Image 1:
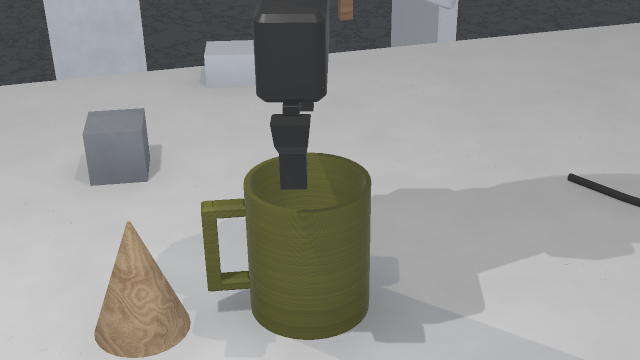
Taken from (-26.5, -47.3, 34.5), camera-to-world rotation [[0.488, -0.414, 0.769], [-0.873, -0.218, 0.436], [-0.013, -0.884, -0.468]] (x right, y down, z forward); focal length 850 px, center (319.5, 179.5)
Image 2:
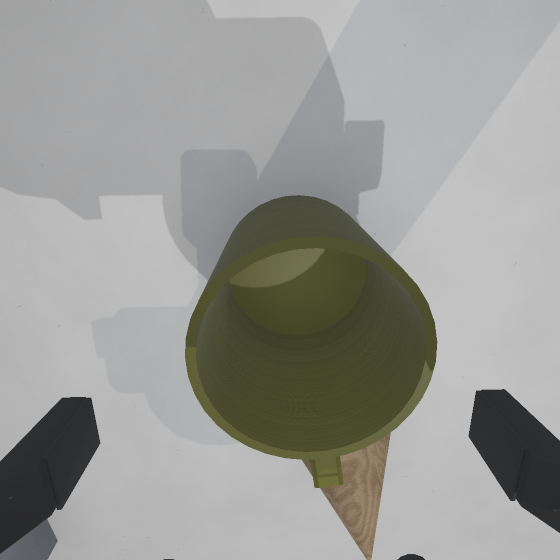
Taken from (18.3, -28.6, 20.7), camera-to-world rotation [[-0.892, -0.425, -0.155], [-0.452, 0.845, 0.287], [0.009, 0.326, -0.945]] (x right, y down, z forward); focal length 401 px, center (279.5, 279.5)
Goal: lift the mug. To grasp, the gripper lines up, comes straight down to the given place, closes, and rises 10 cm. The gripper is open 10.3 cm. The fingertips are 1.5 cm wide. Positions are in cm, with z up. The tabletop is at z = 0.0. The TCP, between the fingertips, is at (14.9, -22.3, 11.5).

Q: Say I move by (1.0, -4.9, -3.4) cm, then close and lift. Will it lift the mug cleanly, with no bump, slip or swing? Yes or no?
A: No
